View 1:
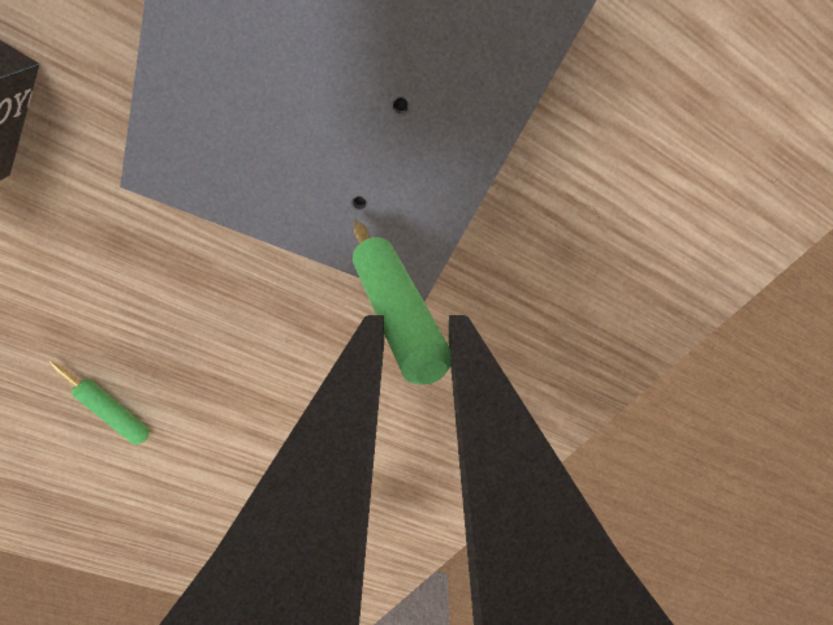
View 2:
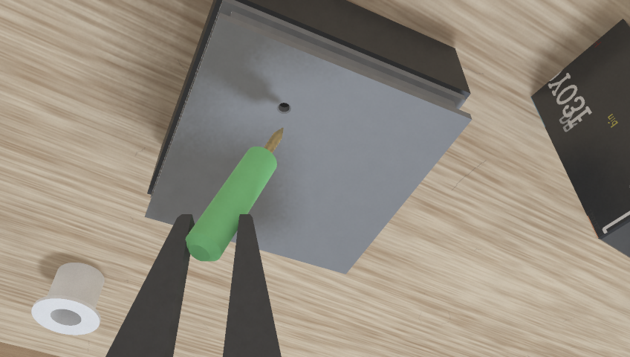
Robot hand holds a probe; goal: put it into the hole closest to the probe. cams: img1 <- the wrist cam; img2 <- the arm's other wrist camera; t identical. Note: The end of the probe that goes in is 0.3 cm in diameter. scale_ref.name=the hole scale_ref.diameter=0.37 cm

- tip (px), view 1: (355, 220)
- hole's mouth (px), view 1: (359, 203)
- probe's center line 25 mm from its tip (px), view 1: (383, 275)
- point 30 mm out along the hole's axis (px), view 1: (347, 261)
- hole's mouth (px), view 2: (283, 108)
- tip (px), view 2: (282, 128)
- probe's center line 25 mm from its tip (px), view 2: (250, 177)
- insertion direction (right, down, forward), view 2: [0.00, -0.69, 0.73]
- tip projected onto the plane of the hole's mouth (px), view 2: (284, 108)
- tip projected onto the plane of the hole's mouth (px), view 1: (359, 203)

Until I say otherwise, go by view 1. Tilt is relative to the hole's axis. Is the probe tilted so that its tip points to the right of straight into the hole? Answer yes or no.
no

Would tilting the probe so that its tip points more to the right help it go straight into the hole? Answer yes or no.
yes

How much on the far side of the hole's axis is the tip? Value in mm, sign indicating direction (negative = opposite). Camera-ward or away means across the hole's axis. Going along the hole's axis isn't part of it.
0

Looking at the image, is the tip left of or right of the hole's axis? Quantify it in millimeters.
0 mm

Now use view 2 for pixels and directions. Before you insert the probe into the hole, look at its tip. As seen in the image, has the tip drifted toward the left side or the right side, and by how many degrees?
The right side, 19 degrees

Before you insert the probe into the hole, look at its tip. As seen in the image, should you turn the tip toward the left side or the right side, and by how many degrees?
The left side, 19 degrees
